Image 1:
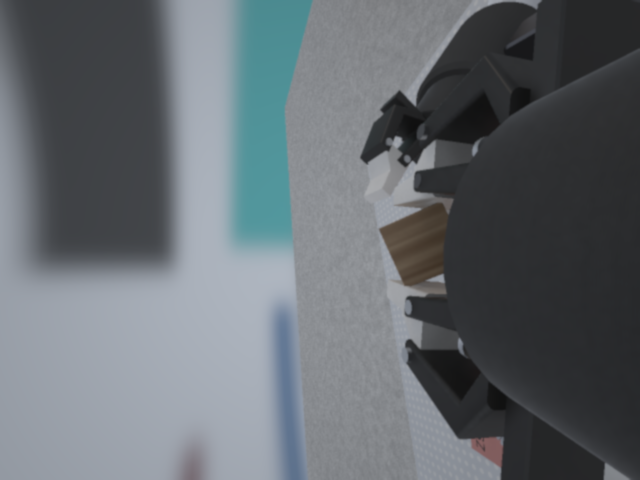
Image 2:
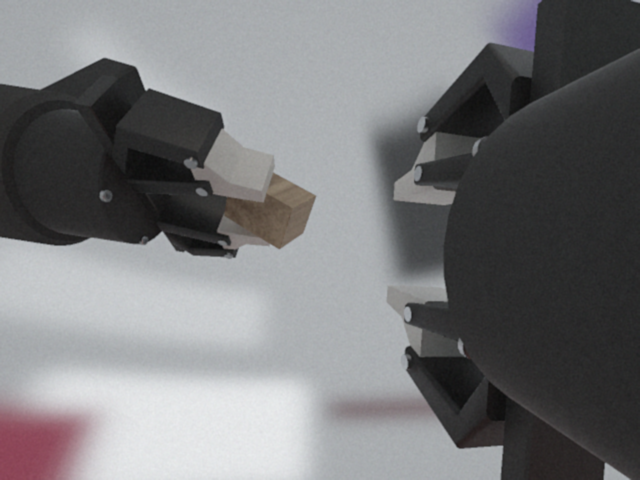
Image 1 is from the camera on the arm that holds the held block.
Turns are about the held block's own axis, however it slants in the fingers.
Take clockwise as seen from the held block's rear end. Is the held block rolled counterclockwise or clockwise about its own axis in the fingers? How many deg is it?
Counterclockwise, 28 degrees
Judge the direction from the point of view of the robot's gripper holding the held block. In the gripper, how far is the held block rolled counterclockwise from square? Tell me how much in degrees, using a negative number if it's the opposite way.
28
